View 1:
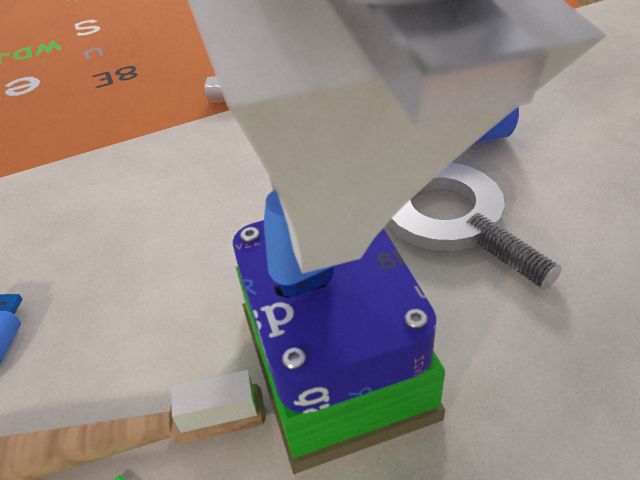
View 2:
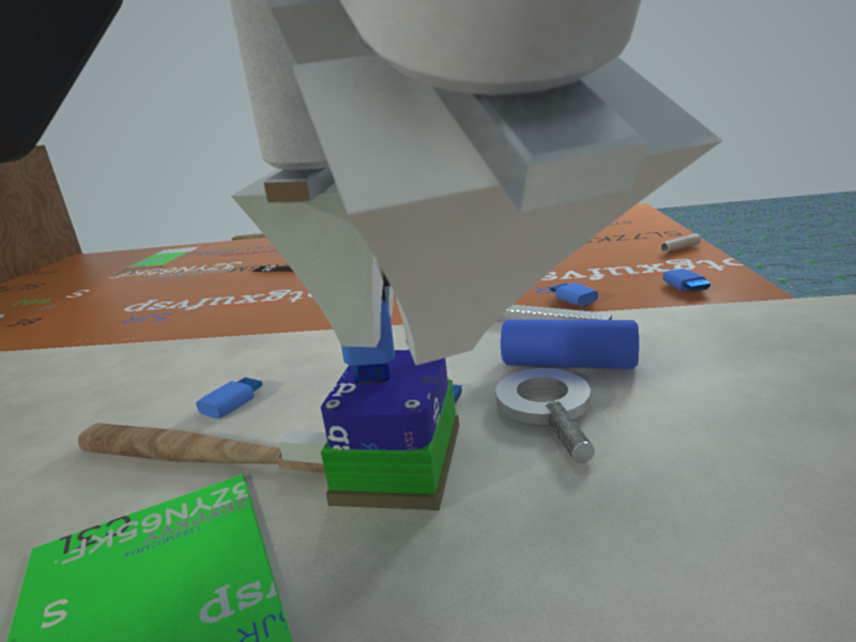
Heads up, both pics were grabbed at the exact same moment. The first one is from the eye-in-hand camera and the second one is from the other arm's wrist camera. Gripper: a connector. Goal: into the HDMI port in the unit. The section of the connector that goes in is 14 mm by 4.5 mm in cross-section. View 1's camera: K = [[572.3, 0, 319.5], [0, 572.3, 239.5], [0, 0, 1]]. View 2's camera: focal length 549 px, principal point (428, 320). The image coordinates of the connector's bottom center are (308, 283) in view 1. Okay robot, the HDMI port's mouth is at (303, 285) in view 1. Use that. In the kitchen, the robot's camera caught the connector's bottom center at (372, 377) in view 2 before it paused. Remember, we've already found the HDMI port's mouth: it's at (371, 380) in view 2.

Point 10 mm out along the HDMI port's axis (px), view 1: (299, 258)
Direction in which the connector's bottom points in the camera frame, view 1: [-0.01, 0.65, 0.76]
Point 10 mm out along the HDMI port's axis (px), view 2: (367, 357)
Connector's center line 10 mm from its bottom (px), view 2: (369, 356)
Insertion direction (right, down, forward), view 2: [0.11, 0.92, 0.37]
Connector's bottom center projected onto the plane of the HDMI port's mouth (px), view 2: (372, 381)
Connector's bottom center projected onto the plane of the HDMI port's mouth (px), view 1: (309, 288)
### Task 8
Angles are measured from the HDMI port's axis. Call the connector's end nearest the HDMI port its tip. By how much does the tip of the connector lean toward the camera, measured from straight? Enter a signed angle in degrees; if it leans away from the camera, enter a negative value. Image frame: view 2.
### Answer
-7°
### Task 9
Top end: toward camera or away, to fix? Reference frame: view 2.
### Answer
away
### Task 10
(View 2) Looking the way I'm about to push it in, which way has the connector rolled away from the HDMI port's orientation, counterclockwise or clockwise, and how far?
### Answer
Counterclockwise, 11°.
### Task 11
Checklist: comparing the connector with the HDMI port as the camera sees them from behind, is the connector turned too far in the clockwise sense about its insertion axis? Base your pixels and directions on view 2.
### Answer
No
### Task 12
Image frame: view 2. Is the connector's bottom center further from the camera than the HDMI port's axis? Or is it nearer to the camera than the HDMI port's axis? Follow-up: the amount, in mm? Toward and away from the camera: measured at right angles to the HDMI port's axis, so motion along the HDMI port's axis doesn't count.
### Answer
1.8 mm nearer
